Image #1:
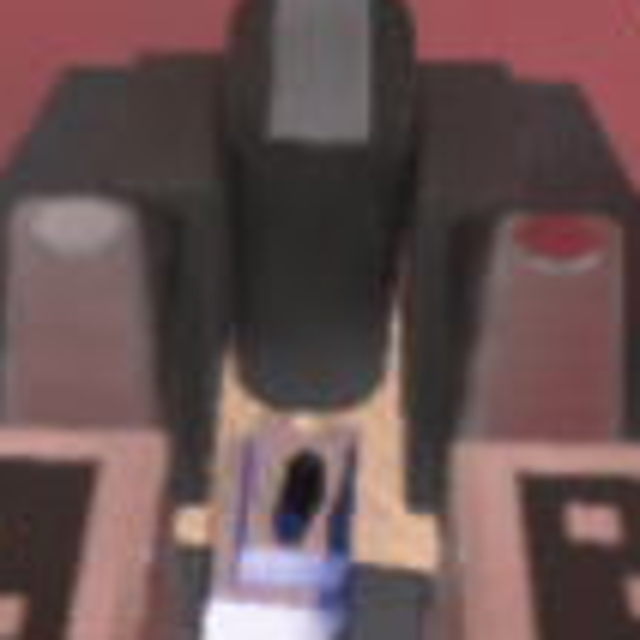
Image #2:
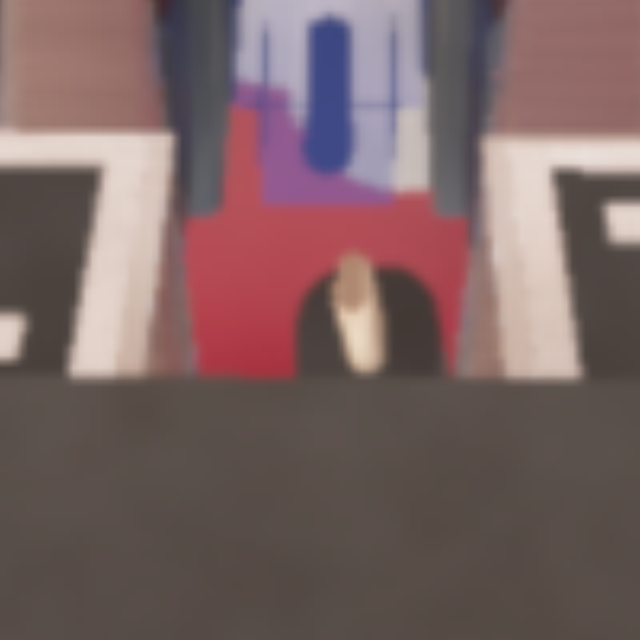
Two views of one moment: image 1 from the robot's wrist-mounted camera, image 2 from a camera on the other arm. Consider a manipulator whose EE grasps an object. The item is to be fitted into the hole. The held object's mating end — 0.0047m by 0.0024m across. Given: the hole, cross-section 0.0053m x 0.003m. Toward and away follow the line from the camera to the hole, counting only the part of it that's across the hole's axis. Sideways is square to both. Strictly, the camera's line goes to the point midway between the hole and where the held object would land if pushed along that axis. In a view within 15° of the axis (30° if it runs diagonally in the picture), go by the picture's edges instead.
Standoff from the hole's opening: 17 mm
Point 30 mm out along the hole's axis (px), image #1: (361,359)
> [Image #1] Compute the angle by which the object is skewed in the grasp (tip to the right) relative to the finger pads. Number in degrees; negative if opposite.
0
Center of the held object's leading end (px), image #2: (353,283)
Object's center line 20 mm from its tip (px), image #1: (314,257)
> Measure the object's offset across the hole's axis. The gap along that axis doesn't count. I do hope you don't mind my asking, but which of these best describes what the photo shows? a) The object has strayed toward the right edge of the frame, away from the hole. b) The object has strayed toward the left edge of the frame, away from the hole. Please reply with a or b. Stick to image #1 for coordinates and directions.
b
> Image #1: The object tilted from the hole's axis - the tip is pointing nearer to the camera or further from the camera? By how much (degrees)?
7° nearer
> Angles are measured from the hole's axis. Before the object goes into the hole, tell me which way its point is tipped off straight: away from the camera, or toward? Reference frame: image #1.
Toward
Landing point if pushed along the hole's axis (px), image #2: (356,128)
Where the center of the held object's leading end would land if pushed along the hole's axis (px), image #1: (281,469)
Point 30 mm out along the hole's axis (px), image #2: (324,402)
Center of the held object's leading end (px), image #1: (309,403)
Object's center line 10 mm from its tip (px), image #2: (367,344)
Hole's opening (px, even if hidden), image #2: (328,139)
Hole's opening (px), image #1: (304,484)
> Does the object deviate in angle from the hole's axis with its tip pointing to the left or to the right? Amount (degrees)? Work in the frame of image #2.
7° left
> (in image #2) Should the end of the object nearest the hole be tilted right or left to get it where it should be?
right
